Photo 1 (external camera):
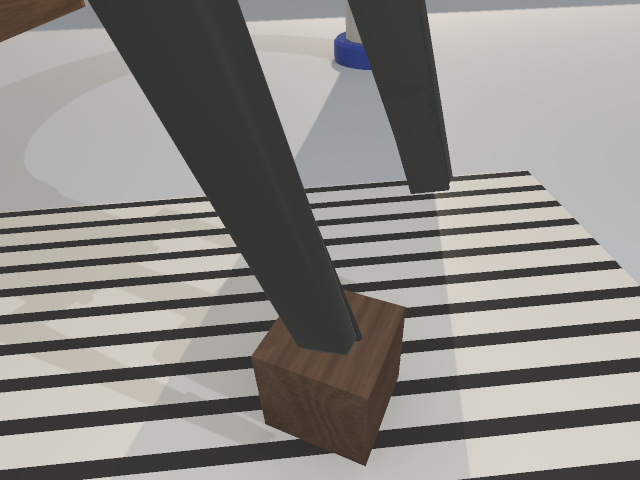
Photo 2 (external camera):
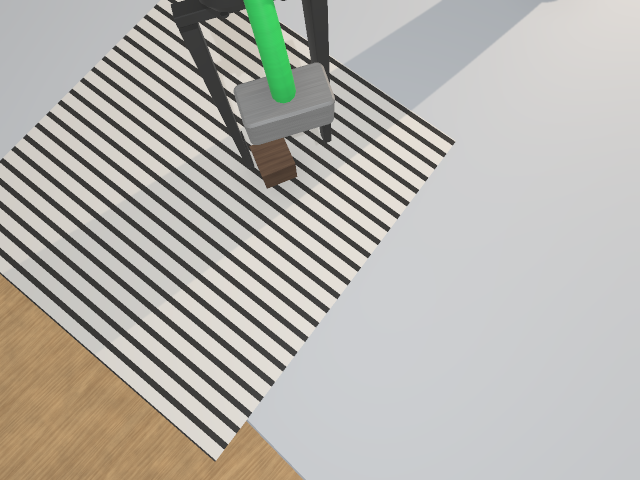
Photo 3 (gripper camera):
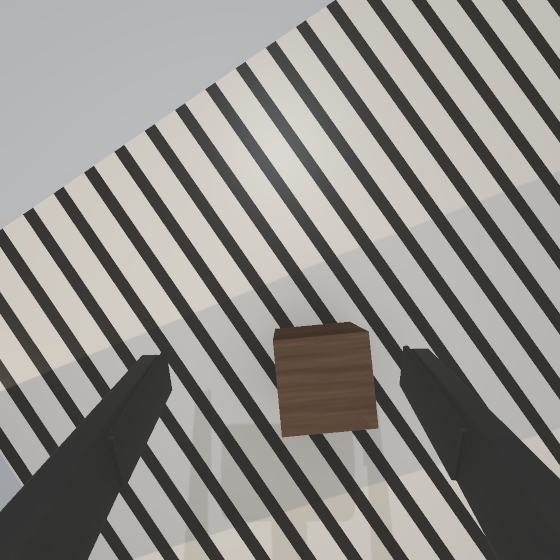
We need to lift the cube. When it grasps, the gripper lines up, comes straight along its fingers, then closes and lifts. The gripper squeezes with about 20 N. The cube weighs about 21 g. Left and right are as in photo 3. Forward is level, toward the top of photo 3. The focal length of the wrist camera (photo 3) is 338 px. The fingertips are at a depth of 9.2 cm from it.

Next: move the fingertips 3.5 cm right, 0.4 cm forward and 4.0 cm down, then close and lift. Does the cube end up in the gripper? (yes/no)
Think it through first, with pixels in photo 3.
Open fingertips: [293, 335] and [455, 331]
Their height above the table: 1.5 cm
Way in: a finger hits the cube at [293, 380].
Answer: no
